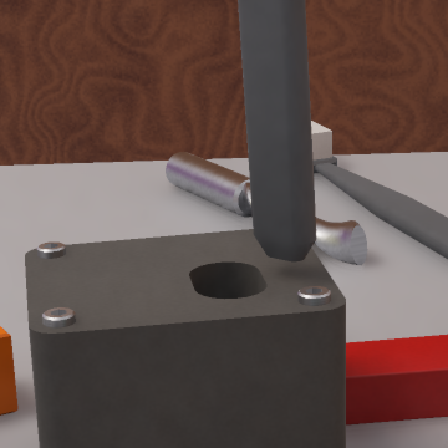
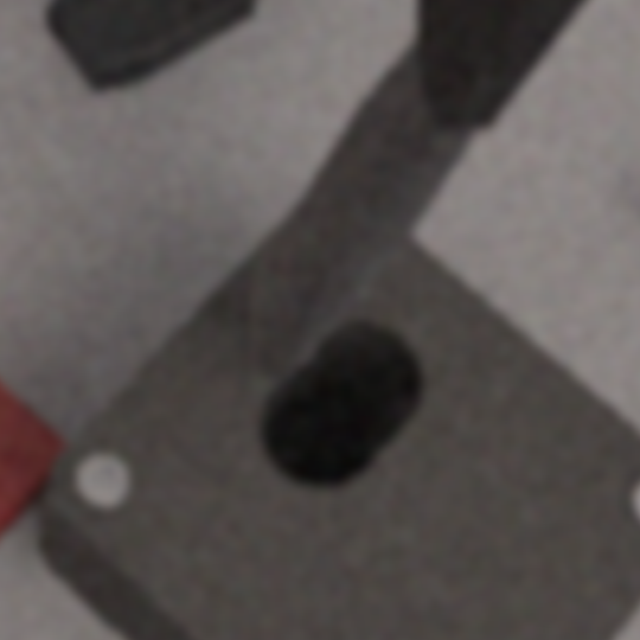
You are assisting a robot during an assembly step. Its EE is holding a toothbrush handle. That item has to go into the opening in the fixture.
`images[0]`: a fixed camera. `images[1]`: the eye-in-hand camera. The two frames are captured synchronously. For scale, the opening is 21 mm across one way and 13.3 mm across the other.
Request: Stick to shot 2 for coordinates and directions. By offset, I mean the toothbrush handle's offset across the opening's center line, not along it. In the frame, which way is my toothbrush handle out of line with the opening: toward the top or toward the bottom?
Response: top
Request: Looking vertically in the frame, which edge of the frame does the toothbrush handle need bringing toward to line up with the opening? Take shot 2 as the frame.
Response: The bottom edge
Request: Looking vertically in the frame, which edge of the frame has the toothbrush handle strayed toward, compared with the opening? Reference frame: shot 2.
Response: The top edge
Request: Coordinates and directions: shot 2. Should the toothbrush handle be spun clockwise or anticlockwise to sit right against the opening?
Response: clockwise
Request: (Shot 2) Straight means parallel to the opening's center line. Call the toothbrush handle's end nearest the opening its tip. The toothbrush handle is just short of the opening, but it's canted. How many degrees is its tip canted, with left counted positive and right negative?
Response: +2°
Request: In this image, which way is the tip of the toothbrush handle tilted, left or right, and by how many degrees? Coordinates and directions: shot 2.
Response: Left, 2 degrees
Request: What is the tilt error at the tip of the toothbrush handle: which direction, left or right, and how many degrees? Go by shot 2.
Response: Left, 2°
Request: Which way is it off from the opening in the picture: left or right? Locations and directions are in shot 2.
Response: Left
